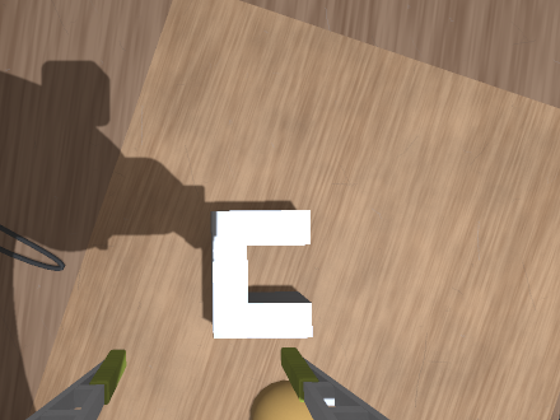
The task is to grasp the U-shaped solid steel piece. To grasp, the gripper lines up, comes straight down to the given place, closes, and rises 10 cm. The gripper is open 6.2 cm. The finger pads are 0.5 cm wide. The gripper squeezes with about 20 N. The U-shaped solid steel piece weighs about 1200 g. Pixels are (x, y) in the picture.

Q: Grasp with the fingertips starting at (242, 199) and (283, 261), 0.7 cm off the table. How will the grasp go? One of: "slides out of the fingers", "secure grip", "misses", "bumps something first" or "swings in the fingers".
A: swings in the fingers
